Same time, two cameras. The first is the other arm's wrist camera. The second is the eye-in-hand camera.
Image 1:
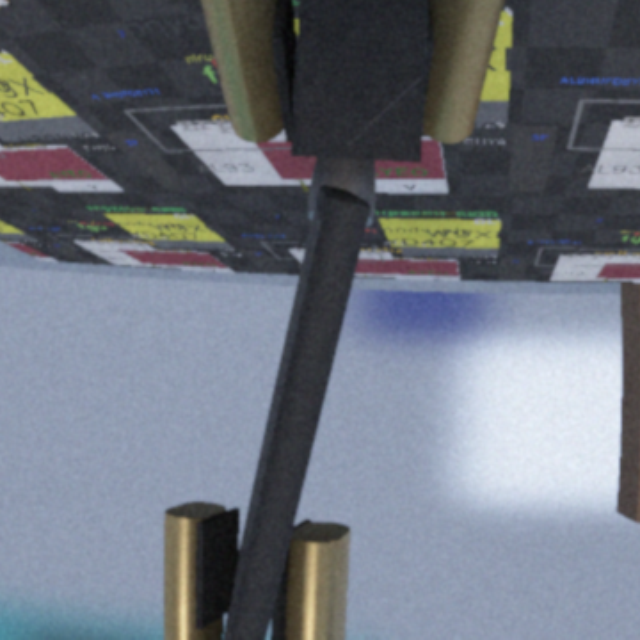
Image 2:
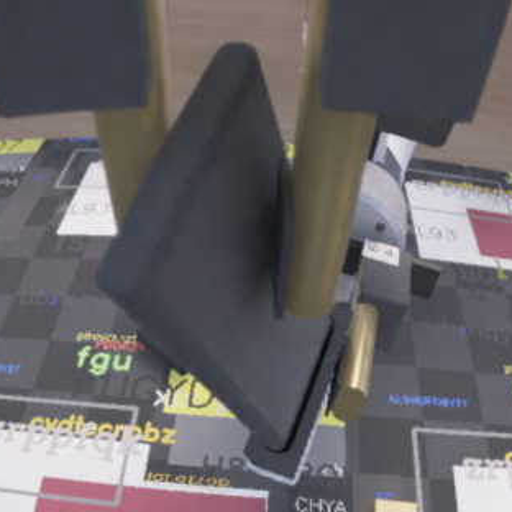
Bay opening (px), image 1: (344,157)
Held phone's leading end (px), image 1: (341,191)
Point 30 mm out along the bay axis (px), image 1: (336,307)
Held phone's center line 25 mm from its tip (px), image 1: (313,311)
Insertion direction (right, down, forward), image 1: [0.05, -1.00, -0.08]
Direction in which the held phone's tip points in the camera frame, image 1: [0.23, -0.97, -0.05]
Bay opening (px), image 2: (300,380)
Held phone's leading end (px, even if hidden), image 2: (298,380)
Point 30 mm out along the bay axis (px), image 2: (302,358)
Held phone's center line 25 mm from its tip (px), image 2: (286,356)
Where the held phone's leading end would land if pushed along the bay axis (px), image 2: (298,384)
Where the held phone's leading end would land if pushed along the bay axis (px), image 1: (343,157)

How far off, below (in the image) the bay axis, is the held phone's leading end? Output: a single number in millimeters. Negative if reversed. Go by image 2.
1.4

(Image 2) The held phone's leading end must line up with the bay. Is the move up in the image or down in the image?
Up

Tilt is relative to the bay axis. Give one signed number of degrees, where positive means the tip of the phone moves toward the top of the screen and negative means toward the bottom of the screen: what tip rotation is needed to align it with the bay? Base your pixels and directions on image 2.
5

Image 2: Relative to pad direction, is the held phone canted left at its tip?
No

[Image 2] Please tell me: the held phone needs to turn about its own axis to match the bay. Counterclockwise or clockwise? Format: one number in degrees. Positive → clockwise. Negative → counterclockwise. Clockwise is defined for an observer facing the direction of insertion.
0

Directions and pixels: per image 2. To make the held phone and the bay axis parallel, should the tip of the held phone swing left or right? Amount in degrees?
9° left

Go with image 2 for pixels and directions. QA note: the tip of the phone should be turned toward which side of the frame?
Left

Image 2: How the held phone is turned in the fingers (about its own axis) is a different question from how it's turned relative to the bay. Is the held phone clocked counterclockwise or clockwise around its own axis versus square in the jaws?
Clockwise

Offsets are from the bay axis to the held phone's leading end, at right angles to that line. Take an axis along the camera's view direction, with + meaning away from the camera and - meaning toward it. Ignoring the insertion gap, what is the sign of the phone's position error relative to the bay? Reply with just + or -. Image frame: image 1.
+

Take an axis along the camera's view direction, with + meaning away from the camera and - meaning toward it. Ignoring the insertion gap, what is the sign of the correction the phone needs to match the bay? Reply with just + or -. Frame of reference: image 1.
-
